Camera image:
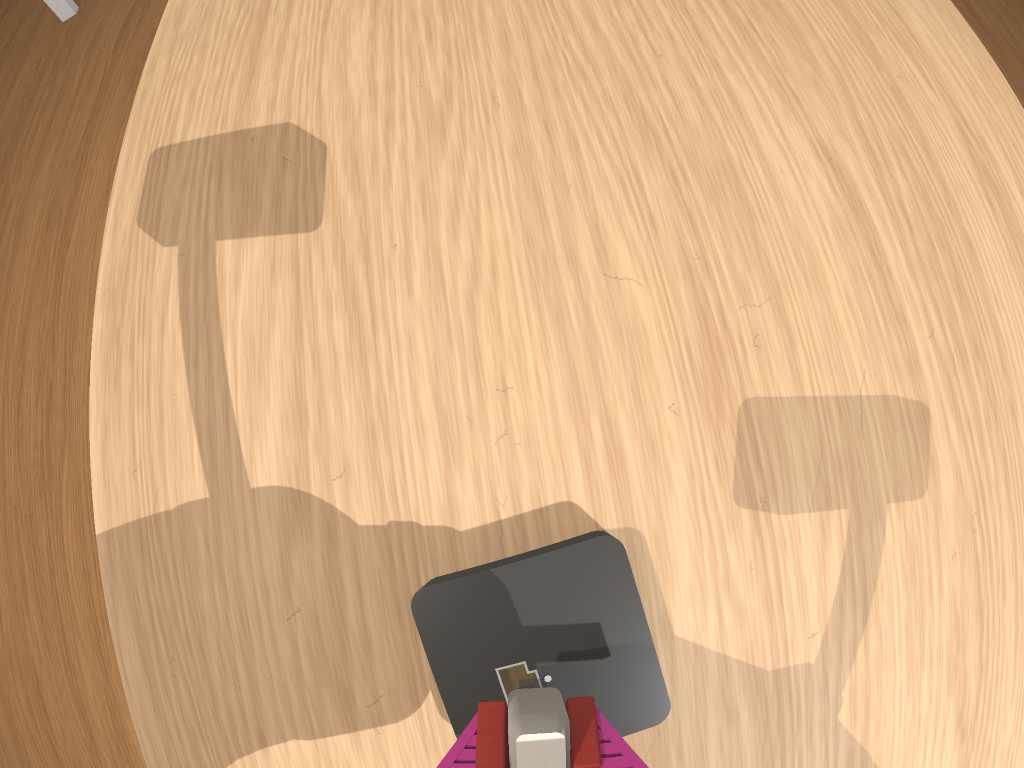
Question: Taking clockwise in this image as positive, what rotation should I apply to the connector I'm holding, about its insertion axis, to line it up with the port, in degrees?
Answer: -14°

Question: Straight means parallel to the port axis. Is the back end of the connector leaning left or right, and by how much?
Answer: Right, 3°

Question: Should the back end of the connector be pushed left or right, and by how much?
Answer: Left, 3°

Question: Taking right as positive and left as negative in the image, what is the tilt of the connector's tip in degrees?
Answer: -3°

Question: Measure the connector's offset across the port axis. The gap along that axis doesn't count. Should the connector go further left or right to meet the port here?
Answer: left

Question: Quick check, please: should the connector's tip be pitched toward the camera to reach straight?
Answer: Yes

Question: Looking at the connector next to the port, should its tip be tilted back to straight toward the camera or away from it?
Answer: Its tip should be tilted back toward the camera.

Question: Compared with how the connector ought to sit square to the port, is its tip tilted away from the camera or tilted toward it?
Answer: Away from the camera
